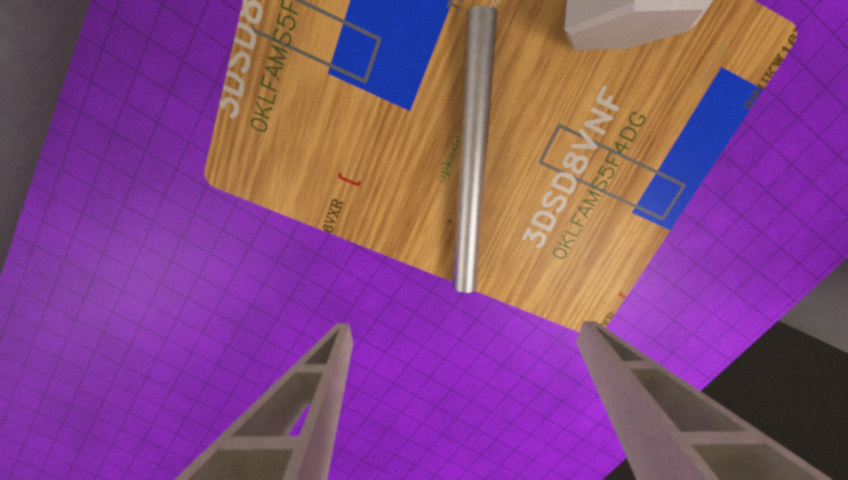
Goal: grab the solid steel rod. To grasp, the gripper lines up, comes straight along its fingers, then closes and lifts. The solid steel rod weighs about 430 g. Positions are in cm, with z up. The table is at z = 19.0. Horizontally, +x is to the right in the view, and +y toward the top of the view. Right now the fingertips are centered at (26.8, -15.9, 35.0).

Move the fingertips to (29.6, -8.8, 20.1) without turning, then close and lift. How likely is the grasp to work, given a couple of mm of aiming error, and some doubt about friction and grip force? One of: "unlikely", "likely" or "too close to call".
too close to call

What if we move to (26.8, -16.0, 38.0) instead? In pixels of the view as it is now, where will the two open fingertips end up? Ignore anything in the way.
(314, 432) and (659, 429)

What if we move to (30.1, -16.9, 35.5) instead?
(475, 373) and (706, 371)
